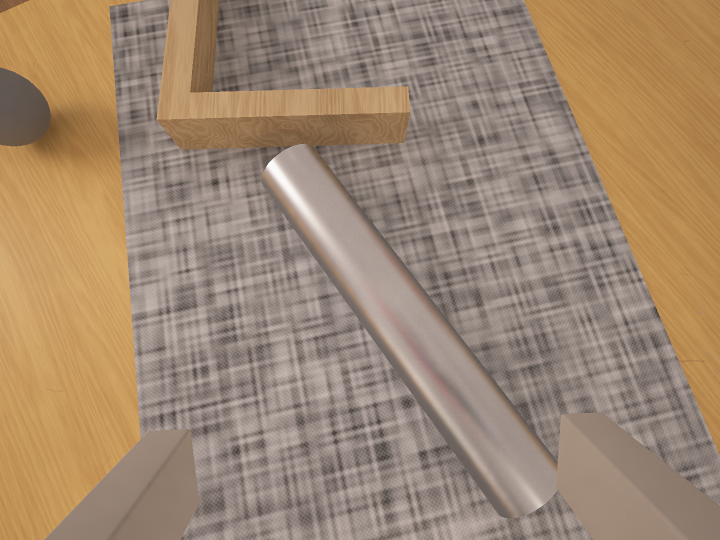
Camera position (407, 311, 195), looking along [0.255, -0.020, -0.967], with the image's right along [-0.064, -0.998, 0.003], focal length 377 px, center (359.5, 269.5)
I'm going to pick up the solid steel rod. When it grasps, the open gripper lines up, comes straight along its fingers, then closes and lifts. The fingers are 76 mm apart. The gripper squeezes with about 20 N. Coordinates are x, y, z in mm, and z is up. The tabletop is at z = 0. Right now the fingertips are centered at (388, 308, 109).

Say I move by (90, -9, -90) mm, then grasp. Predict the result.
A finger hits the solid steel rod on the way in.

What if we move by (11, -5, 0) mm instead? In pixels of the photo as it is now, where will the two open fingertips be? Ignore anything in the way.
(220, 409) and (570, 395)

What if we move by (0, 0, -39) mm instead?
(248, 435) and (494, 425)
